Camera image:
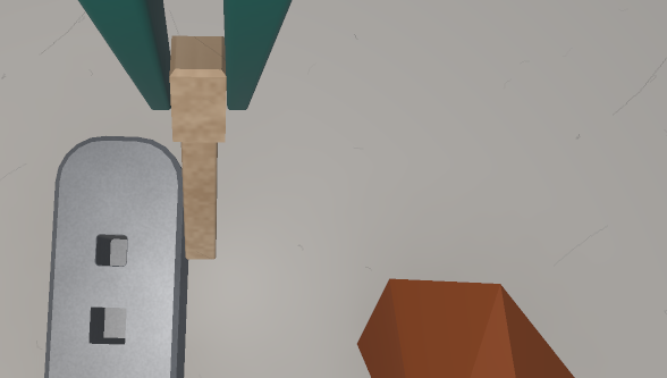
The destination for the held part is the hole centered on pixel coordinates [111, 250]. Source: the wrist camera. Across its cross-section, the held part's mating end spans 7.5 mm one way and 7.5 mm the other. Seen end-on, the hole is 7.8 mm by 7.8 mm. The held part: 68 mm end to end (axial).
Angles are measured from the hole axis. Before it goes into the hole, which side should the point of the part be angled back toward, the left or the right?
It should be angled back toward the right.

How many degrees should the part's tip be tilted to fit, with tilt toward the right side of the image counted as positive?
1.9°

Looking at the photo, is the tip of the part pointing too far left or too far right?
It's pointing too far left.

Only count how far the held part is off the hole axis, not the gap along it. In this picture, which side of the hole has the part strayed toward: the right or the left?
It has strayed toward the right.

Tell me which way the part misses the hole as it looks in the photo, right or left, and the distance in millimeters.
Right, 23.4 millimeters

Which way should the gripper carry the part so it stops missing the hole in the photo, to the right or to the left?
It should carry it to the left.

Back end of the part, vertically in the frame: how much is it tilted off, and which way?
30.0°, up

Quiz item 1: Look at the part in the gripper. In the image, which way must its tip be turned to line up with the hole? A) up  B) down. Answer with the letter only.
A
